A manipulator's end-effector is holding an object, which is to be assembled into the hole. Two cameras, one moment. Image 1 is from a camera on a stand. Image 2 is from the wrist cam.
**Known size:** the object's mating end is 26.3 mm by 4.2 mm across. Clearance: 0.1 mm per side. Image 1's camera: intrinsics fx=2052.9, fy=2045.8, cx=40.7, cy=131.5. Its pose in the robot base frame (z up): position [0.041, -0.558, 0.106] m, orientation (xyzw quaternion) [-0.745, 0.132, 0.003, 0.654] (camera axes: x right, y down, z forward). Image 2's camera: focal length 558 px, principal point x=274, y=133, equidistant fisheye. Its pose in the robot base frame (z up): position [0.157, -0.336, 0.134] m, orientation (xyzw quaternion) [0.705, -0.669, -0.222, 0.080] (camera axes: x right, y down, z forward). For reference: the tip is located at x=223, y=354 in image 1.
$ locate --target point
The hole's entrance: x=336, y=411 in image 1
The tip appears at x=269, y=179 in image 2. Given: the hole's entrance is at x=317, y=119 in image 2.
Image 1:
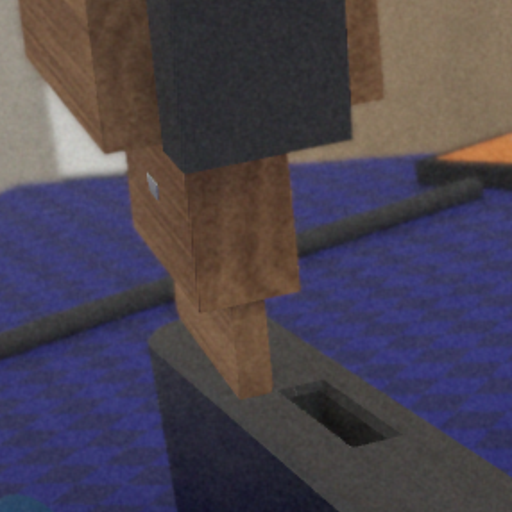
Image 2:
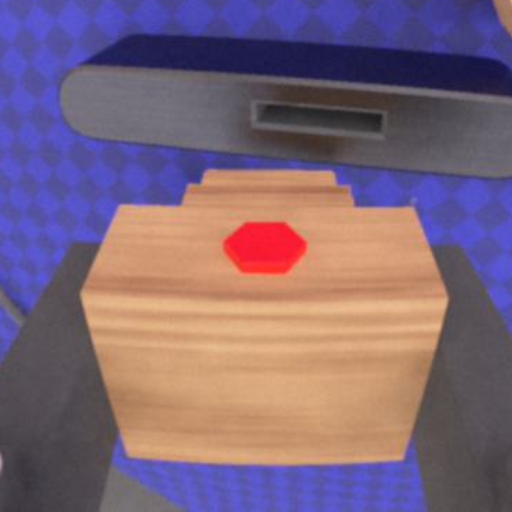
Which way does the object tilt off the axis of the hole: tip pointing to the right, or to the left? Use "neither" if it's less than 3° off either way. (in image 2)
Left
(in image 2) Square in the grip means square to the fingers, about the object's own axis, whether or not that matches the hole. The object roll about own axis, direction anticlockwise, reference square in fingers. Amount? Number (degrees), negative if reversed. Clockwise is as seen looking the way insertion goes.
0.0
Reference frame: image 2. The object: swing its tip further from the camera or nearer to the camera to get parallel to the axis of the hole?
Nearer
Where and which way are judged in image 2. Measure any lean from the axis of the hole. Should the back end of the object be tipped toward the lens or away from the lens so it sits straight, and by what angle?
Away from the lens, 4.1°
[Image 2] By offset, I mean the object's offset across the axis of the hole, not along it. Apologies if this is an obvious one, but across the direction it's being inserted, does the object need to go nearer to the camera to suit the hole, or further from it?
nearer
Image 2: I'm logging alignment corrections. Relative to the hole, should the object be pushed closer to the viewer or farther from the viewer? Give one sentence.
It should be pushed closer to the viewer.
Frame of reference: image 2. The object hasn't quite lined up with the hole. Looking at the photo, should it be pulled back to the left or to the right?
It should be pulled back to the right.
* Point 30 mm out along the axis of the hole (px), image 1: x=297, y=175
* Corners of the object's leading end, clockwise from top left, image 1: x=180, y=318, x=209, y=312, x=271, y=392, x=239, y=399
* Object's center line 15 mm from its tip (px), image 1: x=211, y=245
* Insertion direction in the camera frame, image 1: [0.18, 0.97, 0.14]
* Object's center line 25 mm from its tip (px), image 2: x=267, y=252
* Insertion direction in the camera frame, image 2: [0.21, -0.41, 0.89]
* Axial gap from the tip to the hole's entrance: 7.9 mm
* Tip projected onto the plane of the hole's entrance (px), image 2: x=277, y=161
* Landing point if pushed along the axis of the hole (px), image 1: x=234, y=414
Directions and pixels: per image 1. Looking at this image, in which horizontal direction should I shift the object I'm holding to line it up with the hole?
To the right.
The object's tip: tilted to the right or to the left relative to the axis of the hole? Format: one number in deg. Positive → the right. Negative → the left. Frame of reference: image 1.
-3.4
